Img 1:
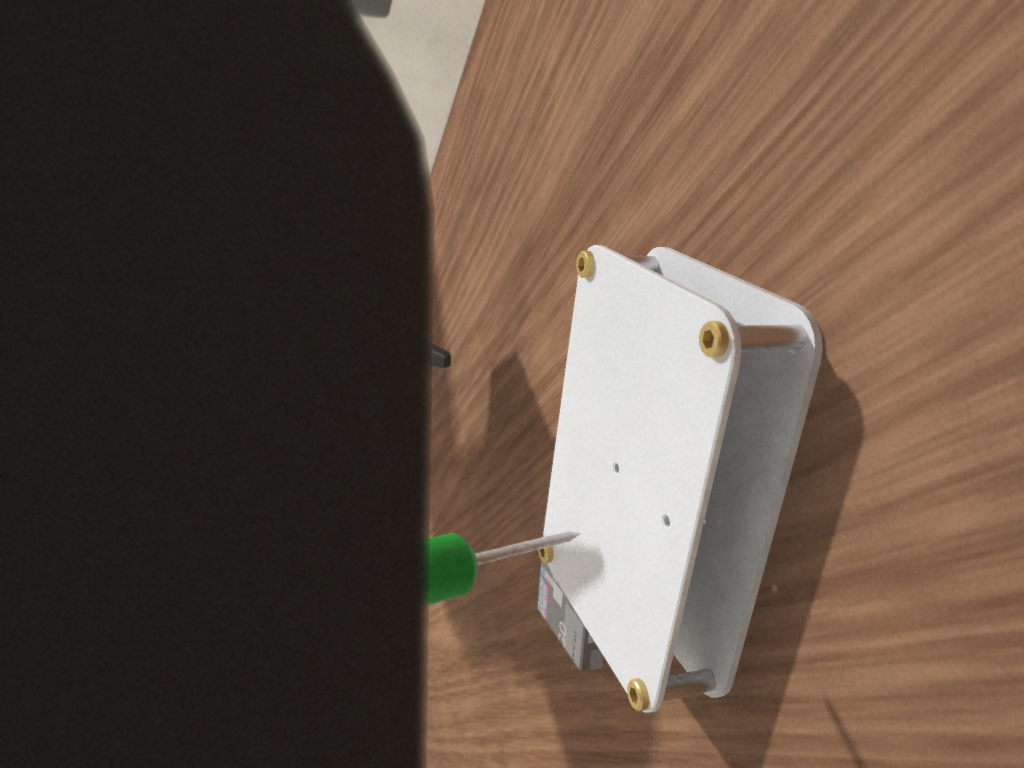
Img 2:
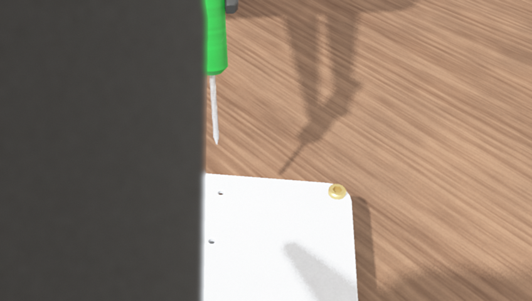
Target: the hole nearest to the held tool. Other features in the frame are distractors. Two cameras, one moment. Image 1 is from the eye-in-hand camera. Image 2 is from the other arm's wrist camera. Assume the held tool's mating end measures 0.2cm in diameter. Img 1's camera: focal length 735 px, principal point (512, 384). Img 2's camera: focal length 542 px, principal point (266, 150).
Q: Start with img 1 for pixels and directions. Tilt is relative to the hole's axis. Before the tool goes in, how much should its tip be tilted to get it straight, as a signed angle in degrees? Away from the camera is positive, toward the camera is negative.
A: -15°

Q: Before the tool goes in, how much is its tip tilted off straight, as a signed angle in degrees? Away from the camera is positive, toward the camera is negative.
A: +15°

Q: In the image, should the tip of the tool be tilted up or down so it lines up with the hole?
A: down

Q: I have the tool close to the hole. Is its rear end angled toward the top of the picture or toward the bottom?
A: Bottom

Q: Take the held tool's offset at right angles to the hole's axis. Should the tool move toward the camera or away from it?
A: away
